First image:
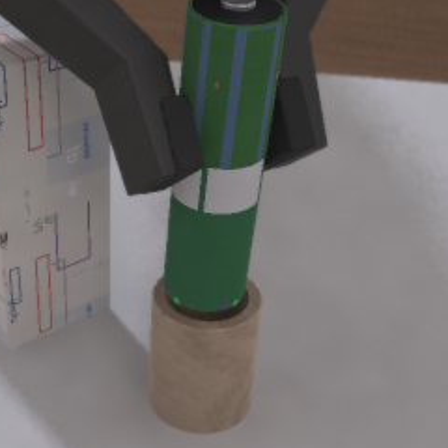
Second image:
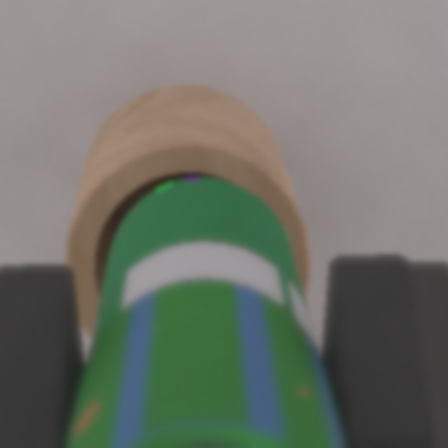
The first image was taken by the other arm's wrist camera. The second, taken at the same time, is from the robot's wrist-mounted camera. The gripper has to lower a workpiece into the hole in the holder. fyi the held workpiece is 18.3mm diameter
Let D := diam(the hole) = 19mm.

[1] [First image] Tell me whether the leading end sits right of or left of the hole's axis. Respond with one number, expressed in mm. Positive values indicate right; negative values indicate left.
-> -1

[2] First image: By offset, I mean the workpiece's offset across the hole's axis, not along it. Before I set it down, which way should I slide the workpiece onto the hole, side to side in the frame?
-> Right

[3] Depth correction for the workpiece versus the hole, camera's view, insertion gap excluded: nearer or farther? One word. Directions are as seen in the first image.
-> farther

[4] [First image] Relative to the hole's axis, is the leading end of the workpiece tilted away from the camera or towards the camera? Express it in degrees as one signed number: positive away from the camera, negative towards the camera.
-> 1.5

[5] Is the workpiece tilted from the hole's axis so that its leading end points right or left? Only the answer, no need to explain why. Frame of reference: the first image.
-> left
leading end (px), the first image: [203, 286]
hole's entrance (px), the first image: [207, 295]
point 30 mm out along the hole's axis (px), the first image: [215, 180]
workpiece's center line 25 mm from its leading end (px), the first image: [215, 192]
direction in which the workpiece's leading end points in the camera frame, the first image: [-0.03, 0.78, 0.62]
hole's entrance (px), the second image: [188, 265]
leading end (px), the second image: [201, 269]
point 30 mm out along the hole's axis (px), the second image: [194, 380]
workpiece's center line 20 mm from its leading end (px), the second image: [202, 333]
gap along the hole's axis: 3 mm
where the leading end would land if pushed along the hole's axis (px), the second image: [200, 260]
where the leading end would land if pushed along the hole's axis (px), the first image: [202, 297]
